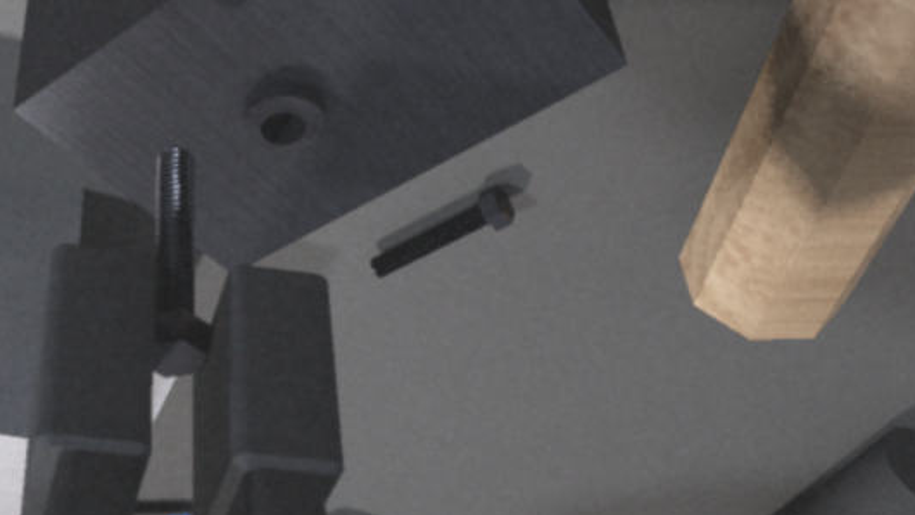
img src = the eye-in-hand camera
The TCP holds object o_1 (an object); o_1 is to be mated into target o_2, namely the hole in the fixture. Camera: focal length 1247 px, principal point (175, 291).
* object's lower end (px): (176, 158)
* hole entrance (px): (283, 129)
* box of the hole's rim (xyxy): [260, 112, 306, 145]
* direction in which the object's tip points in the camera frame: [0.01, -0.79, 0.62]
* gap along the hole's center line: 7.4 mm
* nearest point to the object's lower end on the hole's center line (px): (287, 194)
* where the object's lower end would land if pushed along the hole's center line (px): (176, 92)
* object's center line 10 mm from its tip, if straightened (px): (174, 257)

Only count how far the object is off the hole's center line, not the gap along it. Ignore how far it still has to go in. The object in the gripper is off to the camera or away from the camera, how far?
To the camera, 4.5 mm.

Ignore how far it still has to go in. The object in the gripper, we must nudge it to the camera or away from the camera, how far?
Away from the camera, 4.5 mm.
